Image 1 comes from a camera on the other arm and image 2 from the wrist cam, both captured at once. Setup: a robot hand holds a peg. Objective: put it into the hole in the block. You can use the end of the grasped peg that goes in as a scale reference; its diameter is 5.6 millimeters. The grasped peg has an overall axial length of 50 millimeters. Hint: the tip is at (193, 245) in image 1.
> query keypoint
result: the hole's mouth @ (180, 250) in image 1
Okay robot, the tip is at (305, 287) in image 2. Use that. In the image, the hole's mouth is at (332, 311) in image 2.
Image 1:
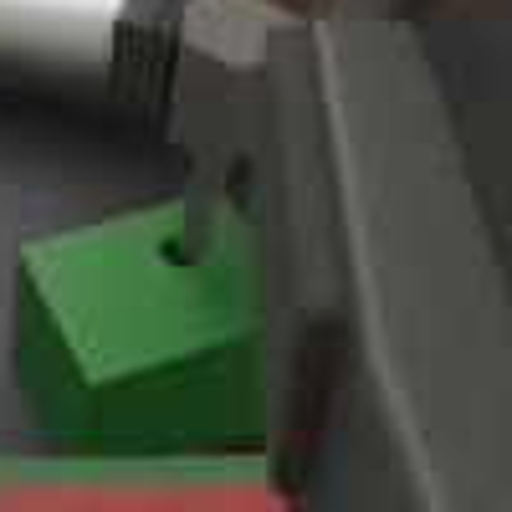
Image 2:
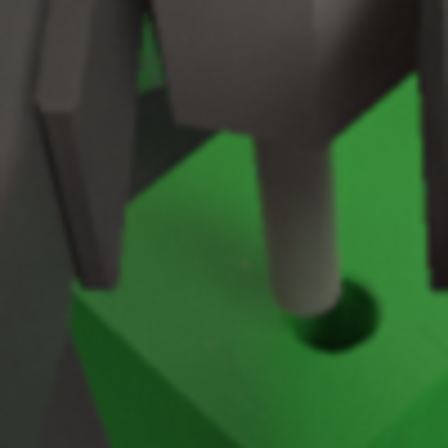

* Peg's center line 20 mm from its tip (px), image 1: (210, 165)
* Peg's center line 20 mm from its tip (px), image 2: (291, 133)
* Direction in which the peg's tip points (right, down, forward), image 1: [-0.09, 0.71, 0.70]
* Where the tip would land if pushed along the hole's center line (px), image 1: (191, 256)
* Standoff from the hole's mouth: 2.8 mm
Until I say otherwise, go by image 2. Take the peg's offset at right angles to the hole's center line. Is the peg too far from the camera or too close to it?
Too far from the camera, by 0.7 mm.
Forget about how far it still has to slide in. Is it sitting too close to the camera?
No
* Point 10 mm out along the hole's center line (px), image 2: (328, 242)
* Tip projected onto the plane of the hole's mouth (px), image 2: (307, 306)
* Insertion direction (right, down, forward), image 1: [-0.09, 0.71, 0.70]
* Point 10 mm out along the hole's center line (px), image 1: (188, 212)
